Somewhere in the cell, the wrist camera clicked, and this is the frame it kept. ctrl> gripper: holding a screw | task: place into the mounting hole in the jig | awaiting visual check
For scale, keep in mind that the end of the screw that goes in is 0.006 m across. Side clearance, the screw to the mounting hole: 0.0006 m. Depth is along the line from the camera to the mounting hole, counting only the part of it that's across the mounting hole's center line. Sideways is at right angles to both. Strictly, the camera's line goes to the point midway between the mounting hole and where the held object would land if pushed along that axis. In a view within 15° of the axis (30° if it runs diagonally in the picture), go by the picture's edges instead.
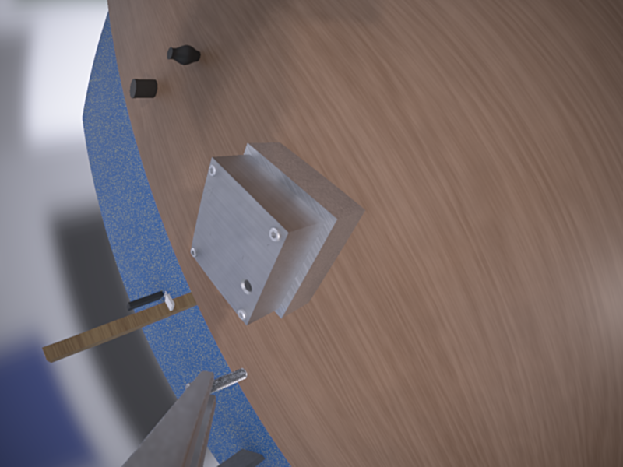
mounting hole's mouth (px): (246, 286)
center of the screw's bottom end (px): (243, 373)
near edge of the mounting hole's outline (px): (249, 284)
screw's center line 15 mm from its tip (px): (220, 382)
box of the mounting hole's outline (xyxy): [242, 280, 250, 292]
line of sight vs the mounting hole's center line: 56.8°
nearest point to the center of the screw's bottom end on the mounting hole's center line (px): (211, 301)
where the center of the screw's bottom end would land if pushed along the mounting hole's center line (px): (275, 353)

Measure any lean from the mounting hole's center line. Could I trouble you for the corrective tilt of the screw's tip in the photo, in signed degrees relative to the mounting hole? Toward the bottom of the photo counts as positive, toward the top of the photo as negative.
-7.4°

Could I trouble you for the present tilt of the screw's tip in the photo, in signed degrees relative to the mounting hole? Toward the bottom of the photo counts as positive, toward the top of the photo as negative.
+7.4°
